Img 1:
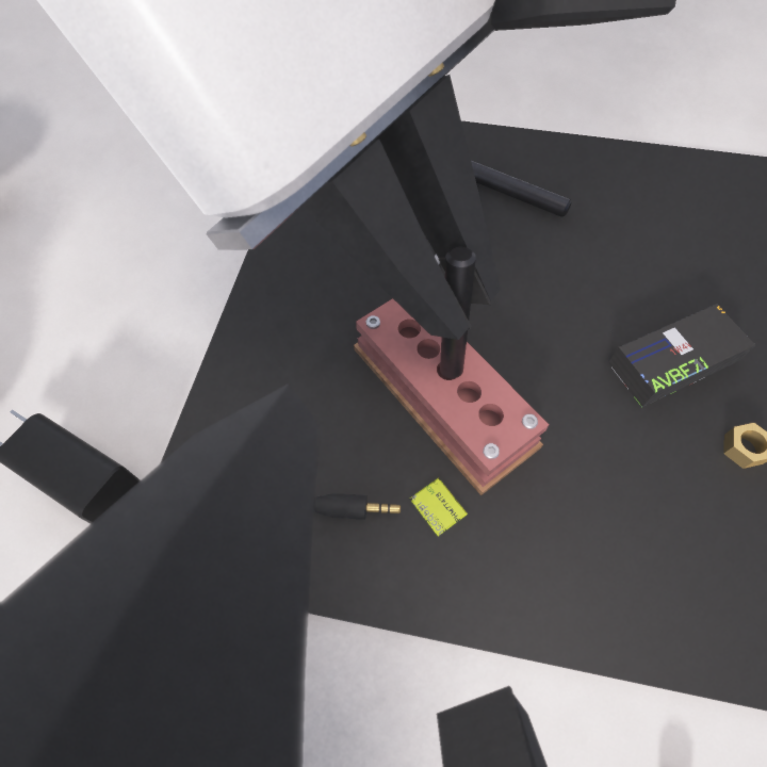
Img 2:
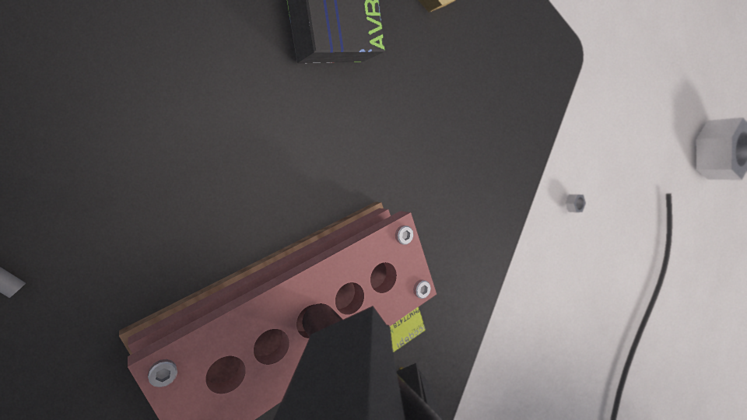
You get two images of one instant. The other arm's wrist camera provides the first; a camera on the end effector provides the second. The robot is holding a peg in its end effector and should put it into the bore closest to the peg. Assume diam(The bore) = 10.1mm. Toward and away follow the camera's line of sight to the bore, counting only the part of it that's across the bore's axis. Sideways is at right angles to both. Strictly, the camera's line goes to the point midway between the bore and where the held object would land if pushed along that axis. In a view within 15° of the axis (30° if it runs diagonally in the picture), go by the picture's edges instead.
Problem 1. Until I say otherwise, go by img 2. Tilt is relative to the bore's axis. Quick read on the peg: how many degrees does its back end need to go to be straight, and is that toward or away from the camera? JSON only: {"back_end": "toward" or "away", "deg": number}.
{"back_end": "away", "deg": 6}
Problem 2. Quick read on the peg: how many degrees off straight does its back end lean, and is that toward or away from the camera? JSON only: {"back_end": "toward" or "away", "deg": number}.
{"back_end": "toward", "deg": 6}
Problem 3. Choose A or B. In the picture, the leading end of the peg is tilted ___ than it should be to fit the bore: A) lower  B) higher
B
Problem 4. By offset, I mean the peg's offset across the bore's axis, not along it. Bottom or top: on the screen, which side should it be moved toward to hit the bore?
bottom
